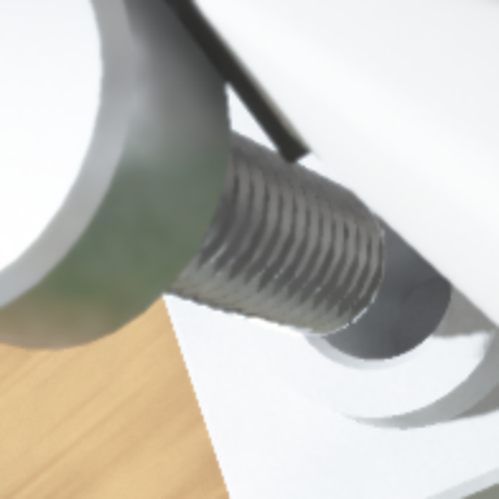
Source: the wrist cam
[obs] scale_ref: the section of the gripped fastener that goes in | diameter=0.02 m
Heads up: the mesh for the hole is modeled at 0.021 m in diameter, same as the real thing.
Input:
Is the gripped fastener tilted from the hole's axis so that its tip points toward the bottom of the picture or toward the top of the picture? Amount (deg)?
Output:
up, 2°
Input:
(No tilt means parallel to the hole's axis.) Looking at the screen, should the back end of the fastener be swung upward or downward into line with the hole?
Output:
upward
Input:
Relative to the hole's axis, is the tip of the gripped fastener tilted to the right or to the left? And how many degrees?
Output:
right, 5°
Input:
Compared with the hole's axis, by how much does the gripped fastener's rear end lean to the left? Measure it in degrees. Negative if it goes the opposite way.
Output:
5
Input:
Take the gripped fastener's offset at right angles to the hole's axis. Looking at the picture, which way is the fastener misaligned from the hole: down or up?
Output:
Down
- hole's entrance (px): (371, 279)
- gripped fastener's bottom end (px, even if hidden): (317, 259)
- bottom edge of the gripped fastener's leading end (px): (324, 331)
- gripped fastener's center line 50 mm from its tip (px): (90, 166)
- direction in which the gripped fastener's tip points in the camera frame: [0.60, 0.31, 0.74]
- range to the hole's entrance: 19.8 cm
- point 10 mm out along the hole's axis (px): (343, 261)
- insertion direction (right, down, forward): [0.53, 0.37, 0.76]
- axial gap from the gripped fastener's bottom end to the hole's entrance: 14.9 mm
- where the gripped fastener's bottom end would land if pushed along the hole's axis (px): (359, 286)
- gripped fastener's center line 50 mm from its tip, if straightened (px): (123, 137)
